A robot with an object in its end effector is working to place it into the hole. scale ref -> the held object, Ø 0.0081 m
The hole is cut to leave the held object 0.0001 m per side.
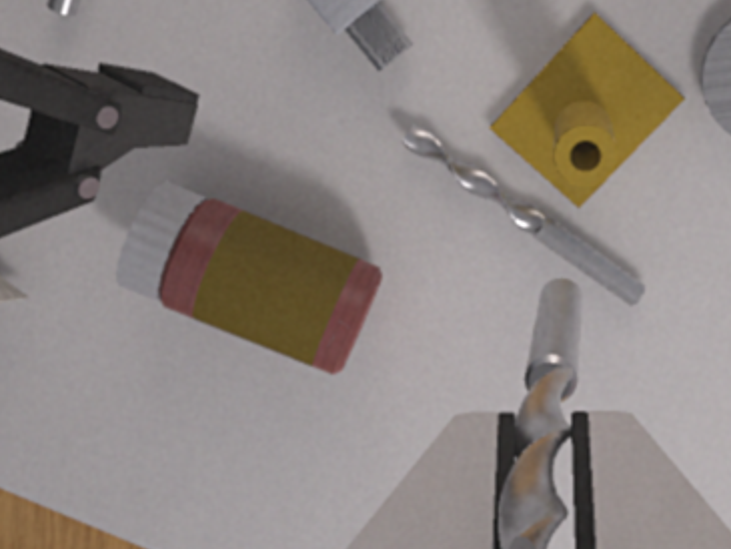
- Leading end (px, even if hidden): (561, 297)
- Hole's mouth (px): (585, 156)
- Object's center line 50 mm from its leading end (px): (546, 414)
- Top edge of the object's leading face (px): (561, 280)
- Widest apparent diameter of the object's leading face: 34 px
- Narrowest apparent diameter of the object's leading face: 32 px
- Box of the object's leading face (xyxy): [544, 280, 578, 313]
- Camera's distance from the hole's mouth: 26.0 cm
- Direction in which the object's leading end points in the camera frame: [0.06, -0.28, 0.96]
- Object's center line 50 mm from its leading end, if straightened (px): (560, 426)
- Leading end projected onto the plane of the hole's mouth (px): (562, 187)
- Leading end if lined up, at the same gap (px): (593, 254)

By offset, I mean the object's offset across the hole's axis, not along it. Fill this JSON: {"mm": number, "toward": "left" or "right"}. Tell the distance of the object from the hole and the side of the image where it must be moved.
{"mm": 6, "toward": "right"}

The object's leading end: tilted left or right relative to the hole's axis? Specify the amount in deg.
Right, 2.2°

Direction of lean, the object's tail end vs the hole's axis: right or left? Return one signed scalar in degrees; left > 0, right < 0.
2.2

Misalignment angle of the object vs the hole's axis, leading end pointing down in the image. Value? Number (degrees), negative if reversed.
2.2

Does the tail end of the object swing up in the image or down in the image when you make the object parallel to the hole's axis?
Down

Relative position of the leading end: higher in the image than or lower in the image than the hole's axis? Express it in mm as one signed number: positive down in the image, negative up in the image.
9
